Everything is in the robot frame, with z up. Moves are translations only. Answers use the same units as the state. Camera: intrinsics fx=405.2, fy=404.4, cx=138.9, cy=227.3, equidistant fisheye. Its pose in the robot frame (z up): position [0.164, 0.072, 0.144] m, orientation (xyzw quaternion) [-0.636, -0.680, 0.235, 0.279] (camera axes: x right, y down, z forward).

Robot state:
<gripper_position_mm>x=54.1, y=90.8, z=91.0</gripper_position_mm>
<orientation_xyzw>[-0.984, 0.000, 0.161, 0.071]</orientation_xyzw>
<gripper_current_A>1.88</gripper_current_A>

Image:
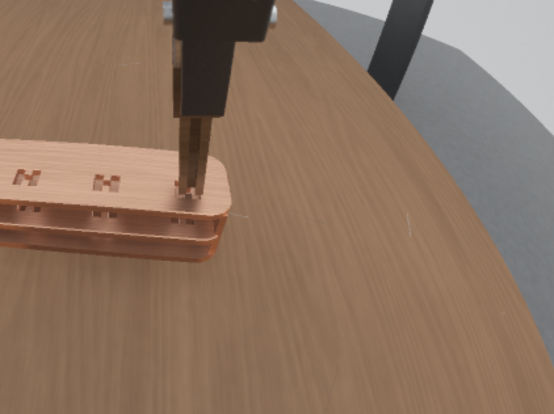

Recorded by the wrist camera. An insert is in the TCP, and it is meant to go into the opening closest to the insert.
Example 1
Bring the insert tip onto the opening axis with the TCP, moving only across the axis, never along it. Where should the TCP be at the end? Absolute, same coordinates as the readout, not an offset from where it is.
x=54.8, y=90.1, z=91.0
